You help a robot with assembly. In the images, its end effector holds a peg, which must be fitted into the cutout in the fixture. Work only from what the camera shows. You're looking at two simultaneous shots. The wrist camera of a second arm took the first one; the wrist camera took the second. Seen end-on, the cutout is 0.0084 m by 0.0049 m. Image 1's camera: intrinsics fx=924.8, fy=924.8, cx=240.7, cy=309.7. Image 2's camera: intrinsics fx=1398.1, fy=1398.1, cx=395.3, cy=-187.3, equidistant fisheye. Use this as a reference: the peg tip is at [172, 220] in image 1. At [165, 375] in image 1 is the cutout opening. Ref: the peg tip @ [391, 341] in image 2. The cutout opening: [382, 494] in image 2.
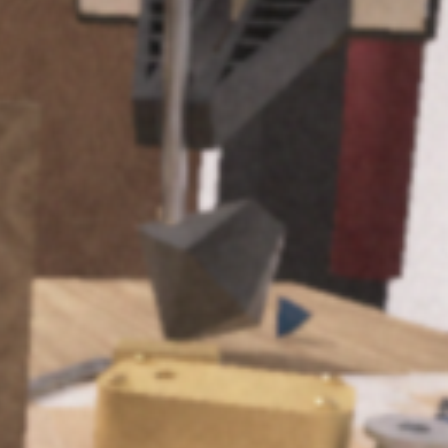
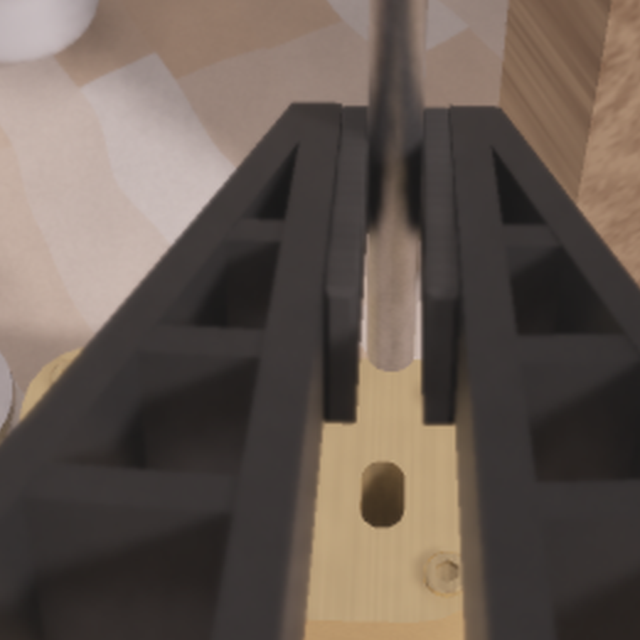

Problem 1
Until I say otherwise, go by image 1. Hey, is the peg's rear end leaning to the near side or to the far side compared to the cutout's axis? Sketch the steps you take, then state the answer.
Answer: If it were straight, the peg would be seen about 87° from end-on
It's seen about 77° from end-on
Its rear end leans 87 - 77 = 10° to the near side, so its tip points to the far side
So: Near side

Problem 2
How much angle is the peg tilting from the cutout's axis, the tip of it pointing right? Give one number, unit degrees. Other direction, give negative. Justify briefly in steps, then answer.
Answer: Tip at [172, 220]
30 mm back along its center line: [176, 76]
If it were straight, that would be at [182, 77]
The difference has a component of 6.0 px left
At about 4.84 px/mm, that's 6.0 / 4.84 = 1.2 mm
Its rear end leans asin(1.2 / 30) = 2° that way, so its tip points right
So: 2
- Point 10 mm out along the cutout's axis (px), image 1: [168, 330]
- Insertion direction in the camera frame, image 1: [-0.08, 0.99, 0.15]
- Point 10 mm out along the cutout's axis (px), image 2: [382, 456]
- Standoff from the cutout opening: 34.1 mm
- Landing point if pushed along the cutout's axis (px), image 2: [389, 491]
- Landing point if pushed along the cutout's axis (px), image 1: [162, 375]

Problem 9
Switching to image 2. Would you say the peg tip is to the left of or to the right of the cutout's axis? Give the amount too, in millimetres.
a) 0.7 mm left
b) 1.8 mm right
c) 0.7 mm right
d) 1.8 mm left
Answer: c
